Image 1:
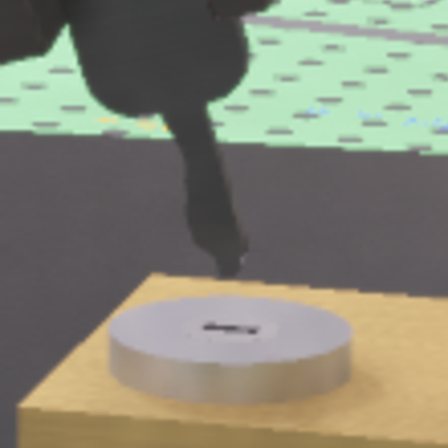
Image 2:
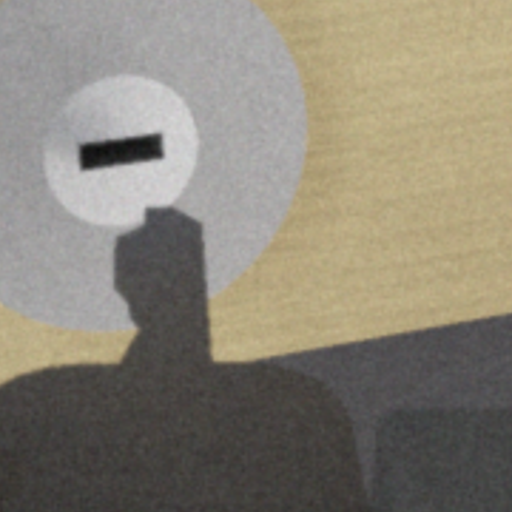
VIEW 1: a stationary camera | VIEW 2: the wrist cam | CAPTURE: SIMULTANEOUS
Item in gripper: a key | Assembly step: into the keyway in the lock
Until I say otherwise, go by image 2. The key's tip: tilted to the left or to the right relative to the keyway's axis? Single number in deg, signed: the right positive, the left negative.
15.6
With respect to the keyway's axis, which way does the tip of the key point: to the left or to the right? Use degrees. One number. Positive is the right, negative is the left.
15.6
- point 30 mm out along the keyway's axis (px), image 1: [231, 99]
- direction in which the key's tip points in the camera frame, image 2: [0.02, -0.42, 0.91]
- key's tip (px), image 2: [157, 217]
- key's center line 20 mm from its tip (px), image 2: [159, 359]
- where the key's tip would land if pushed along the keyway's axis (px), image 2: [130, 182]
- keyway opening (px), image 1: [231, 329]
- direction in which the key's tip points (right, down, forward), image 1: [0.23, 0.89, 0.39]
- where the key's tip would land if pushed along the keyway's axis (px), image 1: [230, 335]
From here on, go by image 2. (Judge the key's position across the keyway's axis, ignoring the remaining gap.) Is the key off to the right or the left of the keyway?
It's off to the right.
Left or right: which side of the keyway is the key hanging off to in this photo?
right
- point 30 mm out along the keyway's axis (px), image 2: [247, 307]
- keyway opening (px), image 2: [121, 151]
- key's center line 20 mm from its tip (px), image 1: [185, 126]
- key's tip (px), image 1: [230, 275]
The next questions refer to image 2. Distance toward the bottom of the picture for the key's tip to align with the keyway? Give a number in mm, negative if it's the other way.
-2.7
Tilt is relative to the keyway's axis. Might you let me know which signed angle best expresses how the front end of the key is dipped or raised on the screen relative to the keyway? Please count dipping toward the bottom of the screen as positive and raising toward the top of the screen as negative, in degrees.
-4.9°
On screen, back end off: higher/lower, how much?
Lower, 4.9°
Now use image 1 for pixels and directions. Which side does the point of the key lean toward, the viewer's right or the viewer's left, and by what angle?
The viewer's right, 16.4°
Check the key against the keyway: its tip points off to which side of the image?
Right
